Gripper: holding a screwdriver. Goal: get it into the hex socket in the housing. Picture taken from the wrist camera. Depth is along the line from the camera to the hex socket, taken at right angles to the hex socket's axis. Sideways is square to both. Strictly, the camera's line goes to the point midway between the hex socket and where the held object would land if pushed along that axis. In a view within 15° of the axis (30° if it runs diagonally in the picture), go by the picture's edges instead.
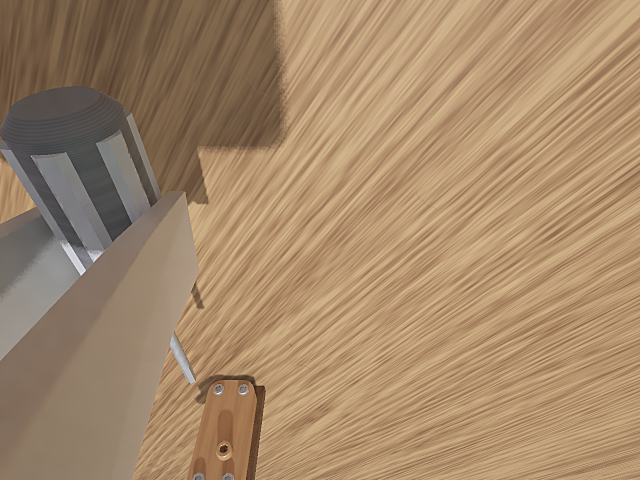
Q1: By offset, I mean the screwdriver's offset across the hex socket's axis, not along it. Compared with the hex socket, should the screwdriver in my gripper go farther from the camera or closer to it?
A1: It should go closer to the camera.

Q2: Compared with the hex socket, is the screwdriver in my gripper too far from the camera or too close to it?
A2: It's too far from the camera.
